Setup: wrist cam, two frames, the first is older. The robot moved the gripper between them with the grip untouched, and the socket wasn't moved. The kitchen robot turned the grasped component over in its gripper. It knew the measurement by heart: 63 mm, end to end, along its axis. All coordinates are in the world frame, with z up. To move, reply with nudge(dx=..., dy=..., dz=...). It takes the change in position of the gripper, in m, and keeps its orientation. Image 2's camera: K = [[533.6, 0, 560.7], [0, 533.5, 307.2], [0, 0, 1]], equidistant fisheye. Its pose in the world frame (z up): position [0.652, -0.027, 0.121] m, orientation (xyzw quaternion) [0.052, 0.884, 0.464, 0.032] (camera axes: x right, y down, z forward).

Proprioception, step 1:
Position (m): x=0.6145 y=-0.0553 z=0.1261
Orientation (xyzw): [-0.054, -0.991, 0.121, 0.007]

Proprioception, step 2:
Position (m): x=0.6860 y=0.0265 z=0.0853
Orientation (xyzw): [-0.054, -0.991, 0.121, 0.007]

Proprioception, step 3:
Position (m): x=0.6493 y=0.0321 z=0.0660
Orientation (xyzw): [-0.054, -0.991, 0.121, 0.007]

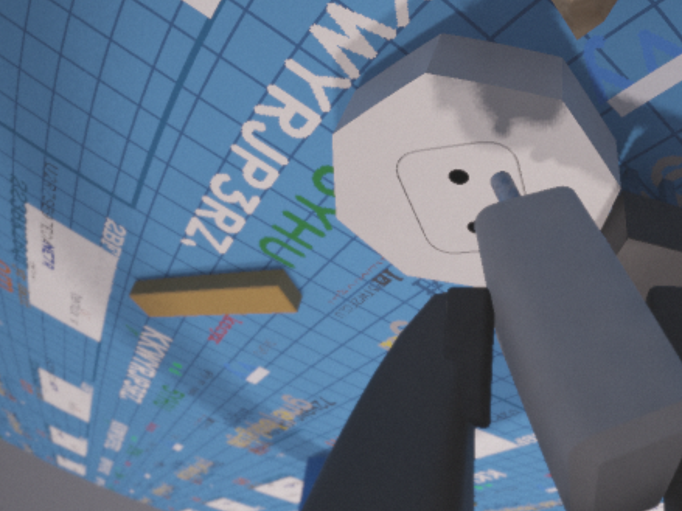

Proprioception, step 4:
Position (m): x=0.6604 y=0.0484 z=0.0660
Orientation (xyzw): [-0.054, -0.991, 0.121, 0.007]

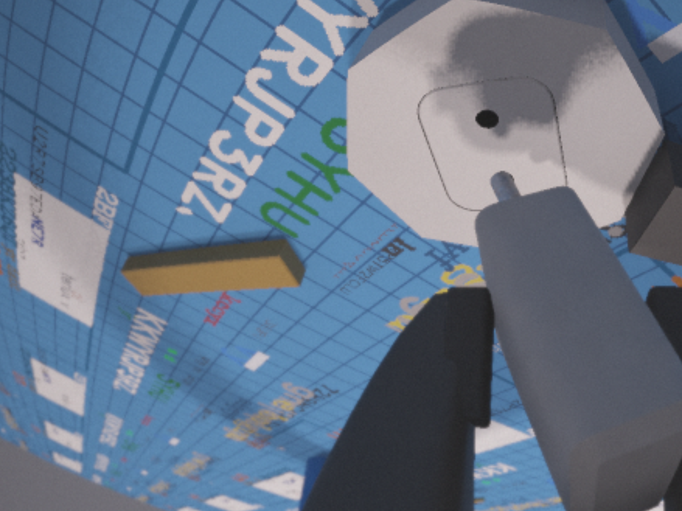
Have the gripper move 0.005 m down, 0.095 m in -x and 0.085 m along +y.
nudge(dx=-0.0950, dy=0.0850, dz=-0.0050)
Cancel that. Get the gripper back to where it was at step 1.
nudge(dx=-0.0459, dy=-0.1037, dz=0.0601)
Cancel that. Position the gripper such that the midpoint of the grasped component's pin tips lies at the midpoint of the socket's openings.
nudge(dx=0.0042, dy=0.0006, dz=-0.0228)
